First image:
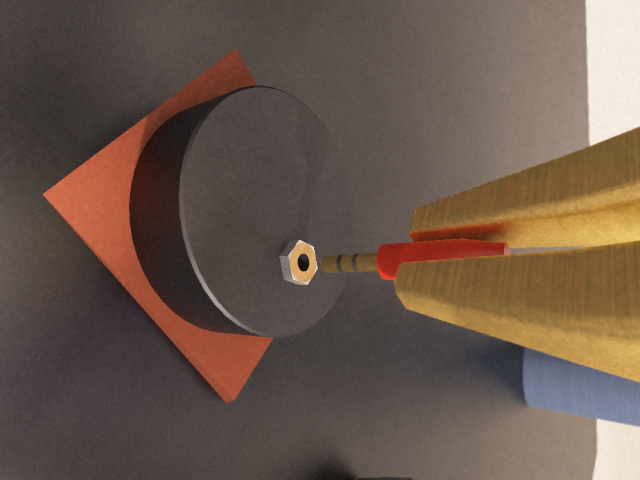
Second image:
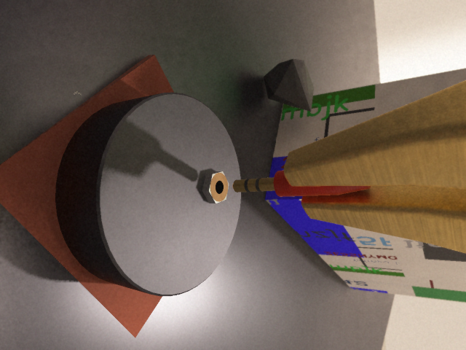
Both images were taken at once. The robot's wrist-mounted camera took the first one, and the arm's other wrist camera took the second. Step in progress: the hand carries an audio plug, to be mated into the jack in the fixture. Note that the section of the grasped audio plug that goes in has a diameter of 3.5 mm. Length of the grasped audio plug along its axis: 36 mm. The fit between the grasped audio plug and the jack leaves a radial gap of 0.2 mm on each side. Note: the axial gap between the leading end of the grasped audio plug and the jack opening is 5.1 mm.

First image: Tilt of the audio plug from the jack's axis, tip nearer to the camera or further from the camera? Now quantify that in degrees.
Nearer, 3 deg
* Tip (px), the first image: (323, 264)
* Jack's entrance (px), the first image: (303, 262)
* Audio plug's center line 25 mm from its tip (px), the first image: (442, 259)
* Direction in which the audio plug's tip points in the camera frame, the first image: [-0.82, 0.06, 0.57]
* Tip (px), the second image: (235, 186)
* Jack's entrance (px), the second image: (219, 187)
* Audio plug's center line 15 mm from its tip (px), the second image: (283, 183)
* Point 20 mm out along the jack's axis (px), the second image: (281, 188)
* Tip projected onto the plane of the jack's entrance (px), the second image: (220, 185)
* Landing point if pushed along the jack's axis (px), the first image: (304, 264)
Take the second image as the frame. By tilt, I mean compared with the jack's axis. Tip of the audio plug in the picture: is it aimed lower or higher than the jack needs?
lower
